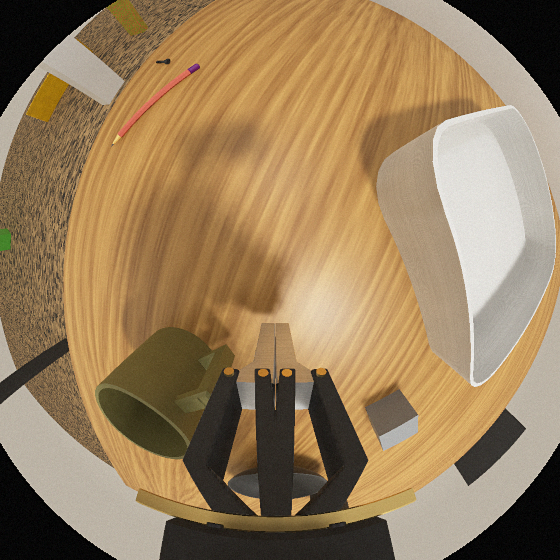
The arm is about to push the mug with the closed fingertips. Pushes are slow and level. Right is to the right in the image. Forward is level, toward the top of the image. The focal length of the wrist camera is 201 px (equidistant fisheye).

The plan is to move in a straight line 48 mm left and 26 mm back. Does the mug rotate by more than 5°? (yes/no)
no

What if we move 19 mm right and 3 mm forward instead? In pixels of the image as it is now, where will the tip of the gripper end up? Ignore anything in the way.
(304, 333)

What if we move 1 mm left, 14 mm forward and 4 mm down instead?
(272, 314)

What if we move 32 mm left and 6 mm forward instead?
(225, 328)

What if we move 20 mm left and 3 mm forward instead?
(244, 333)

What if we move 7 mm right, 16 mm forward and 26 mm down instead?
(284, 302)

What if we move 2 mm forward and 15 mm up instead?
(275, 346)

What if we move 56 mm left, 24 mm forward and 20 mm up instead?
(175, 312)
